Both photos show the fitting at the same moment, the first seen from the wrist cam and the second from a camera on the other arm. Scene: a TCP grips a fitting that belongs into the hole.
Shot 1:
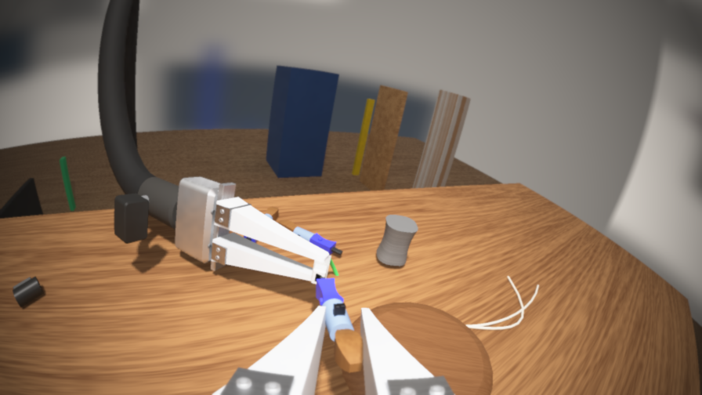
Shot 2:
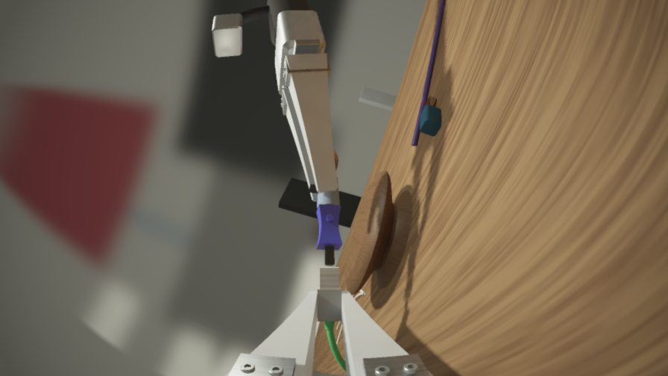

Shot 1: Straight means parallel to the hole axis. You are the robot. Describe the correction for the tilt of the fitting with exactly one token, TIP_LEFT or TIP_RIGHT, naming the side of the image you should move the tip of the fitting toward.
TIP_RIGHT

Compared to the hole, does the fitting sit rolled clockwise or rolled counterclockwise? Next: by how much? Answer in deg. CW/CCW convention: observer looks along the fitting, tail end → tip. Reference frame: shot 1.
Unclear from this view: somewhere between 15 degrees clockwise and 13 degrees counterclockwise. A closer look or another angle would help.

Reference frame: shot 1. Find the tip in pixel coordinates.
[322, 279]

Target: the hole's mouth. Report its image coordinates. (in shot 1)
[318, 278]

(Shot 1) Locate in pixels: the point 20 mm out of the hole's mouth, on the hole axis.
[314, 290]

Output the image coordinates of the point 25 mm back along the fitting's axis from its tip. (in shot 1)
[328, 297]

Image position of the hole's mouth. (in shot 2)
[329, 267]

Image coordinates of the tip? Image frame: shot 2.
[329, 265]

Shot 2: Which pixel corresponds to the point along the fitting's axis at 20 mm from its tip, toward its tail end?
[328, 235]

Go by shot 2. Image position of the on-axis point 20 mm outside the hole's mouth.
[329, 234]

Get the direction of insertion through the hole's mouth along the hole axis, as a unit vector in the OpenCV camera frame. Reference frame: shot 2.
[0.00, 0.96, -0.27]

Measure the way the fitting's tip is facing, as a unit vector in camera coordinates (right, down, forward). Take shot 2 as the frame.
[0.02, 0.85, -0.52]

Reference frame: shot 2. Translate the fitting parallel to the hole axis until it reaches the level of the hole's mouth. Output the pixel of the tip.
[329, 267]

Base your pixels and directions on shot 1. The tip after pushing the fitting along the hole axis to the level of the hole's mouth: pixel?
[322, 279]

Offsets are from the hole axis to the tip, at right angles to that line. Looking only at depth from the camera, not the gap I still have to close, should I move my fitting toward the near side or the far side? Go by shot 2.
Toward the near side.

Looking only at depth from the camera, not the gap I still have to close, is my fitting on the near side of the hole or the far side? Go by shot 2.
It's on the far side.
